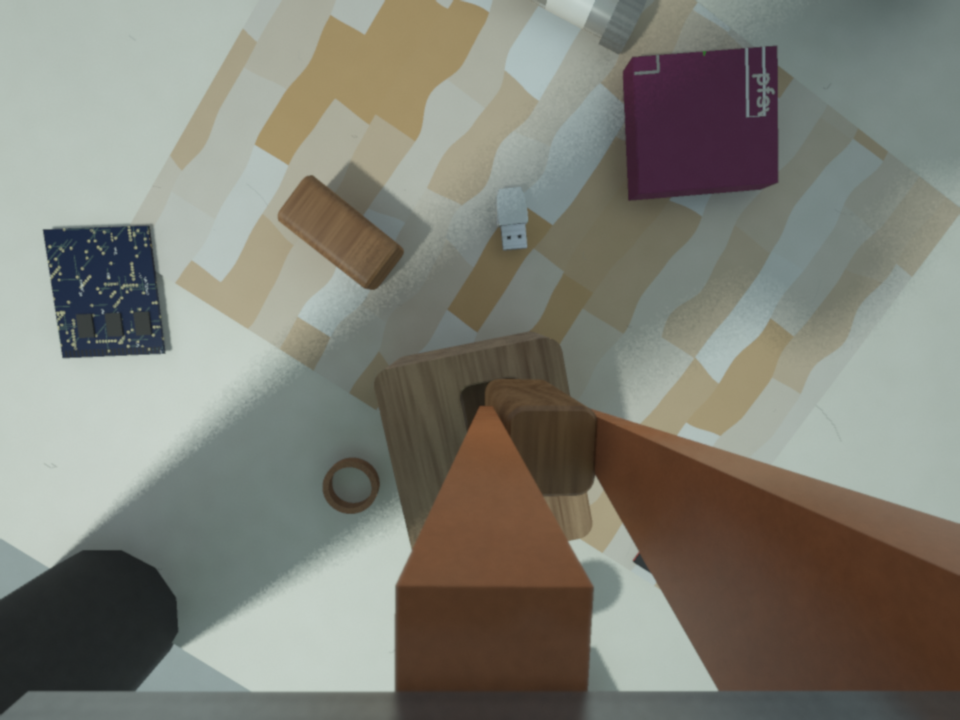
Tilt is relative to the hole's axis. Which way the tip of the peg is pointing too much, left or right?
It points too much to the left.
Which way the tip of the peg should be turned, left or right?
It should be turned to the right.
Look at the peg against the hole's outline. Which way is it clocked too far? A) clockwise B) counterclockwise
A
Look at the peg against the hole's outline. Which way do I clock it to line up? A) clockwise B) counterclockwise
B
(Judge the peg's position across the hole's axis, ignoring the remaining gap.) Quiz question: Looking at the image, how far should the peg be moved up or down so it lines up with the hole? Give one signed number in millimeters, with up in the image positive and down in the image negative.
-3.8 mm
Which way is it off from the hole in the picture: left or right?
Right
